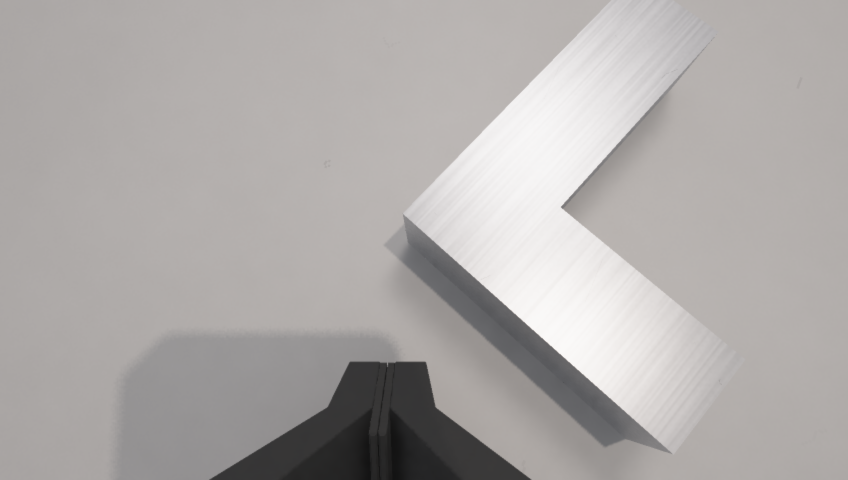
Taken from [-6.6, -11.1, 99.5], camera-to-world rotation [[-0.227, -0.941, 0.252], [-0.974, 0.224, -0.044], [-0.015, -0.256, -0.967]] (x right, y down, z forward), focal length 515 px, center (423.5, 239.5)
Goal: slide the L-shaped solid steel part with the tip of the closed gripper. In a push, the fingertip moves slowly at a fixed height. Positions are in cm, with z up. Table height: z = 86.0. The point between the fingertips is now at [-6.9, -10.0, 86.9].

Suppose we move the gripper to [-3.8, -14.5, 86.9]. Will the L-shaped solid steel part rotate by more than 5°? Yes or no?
No
